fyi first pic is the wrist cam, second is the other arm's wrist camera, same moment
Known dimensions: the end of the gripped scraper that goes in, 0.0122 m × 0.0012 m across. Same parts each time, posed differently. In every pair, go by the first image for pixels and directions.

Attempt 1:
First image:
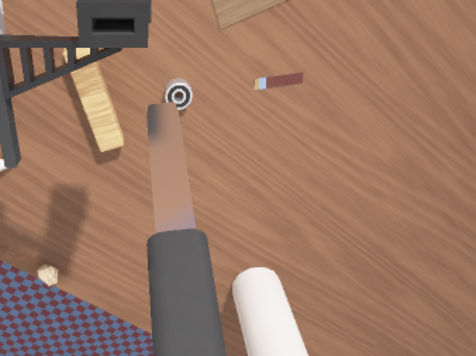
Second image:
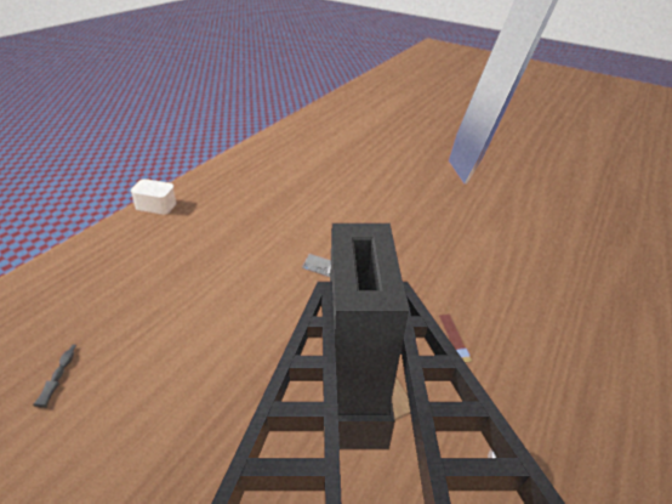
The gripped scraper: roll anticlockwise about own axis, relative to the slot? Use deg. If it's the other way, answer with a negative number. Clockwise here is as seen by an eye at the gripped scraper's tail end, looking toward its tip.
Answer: 7

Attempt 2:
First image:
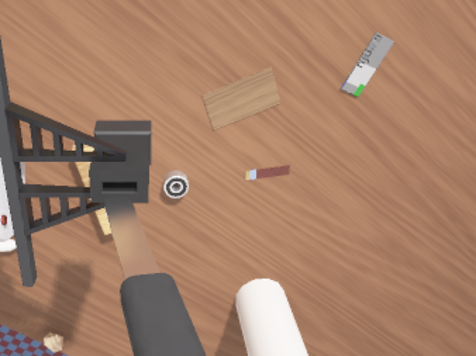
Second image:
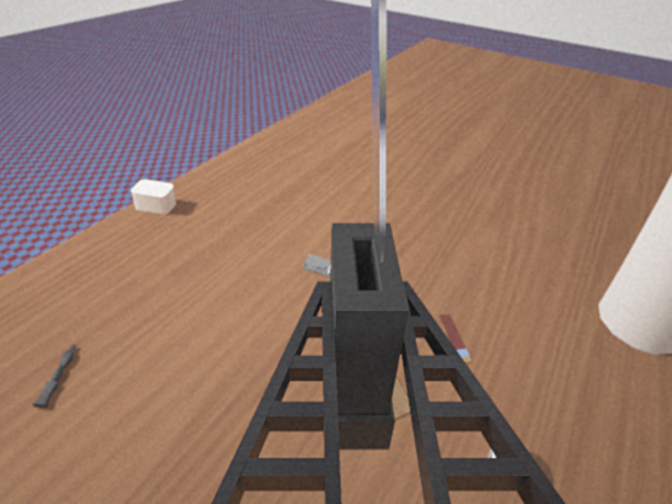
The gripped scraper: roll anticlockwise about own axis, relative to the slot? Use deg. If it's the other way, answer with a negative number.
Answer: 0
